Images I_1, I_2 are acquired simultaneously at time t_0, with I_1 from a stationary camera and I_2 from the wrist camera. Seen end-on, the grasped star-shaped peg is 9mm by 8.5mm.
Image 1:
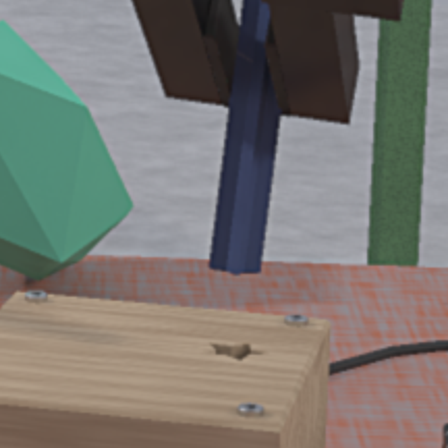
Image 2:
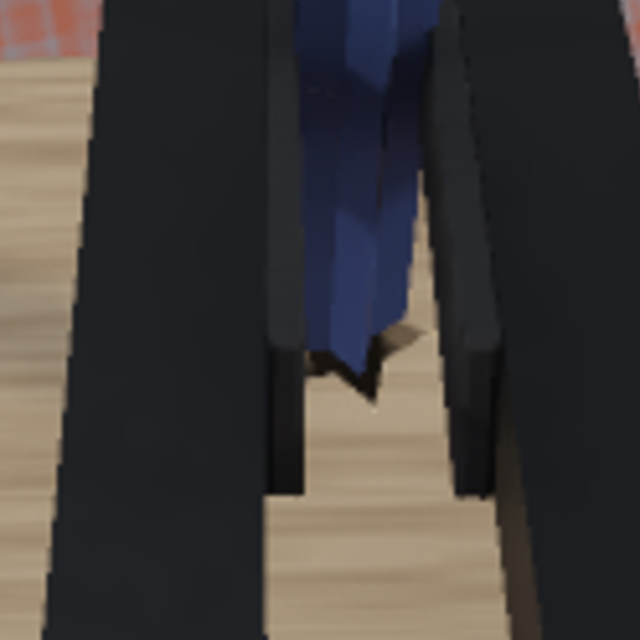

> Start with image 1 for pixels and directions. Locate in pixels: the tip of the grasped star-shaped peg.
[232, 270]
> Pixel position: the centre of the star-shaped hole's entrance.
[234, 350]
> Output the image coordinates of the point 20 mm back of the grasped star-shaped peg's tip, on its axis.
[247, 154]
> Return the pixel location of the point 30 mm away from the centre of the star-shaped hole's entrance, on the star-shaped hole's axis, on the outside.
[241, 179]
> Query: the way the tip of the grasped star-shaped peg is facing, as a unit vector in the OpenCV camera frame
[-0.10, 0.98, 0.16]
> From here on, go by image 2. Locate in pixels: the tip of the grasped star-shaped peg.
[339, 319]
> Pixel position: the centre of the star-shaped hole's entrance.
[348, 334]
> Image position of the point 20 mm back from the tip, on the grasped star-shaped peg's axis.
[347, 186]
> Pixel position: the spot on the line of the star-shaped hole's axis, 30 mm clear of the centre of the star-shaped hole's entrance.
[327, 161]
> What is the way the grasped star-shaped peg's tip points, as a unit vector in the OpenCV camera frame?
[0.04, 0.61, 0.79]
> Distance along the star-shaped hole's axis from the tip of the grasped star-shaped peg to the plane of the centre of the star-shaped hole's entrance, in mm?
15 mm
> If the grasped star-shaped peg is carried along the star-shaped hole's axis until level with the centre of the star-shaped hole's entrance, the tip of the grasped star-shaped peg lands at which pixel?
[349, 400]
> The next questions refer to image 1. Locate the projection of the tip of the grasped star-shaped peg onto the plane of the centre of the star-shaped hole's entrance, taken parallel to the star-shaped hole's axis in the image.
[229, 358]
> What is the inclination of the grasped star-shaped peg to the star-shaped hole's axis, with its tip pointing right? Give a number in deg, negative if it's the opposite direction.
-4.8
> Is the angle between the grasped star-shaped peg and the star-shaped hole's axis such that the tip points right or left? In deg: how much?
4.8° left
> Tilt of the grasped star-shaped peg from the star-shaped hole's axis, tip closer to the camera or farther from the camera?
closer
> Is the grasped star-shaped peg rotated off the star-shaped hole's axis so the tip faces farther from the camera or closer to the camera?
closer
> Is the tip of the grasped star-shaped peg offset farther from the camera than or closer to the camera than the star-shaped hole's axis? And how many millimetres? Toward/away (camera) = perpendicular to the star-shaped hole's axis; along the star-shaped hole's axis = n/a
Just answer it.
5 mm closer
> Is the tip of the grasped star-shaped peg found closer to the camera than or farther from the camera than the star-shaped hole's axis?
closer
